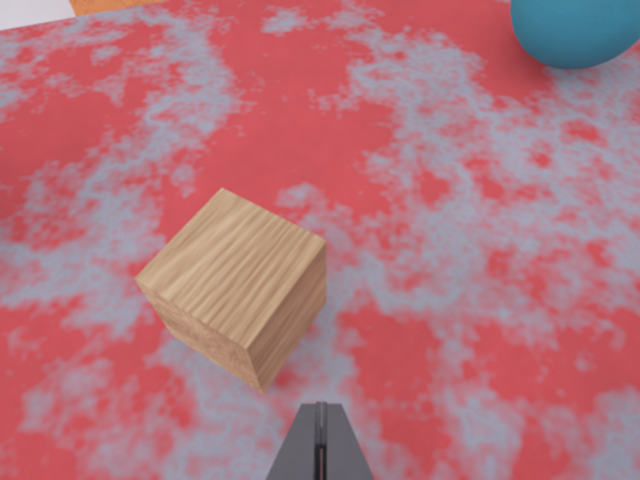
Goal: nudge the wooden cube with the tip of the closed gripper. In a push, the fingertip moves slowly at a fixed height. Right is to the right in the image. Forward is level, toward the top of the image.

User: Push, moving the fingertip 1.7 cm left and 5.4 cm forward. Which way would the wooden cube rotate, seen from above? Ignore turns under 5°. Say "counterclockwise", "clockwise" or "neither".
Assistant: counterclockwise

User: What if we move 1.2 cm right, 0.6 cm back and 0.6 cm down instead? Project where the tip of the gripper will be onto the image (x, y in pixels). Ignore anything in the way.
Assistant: (360, 444)

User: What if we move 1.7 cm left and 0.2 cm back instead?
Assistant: (266, 428)

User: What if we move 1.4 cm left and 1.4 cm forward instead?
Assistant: (278, 375)
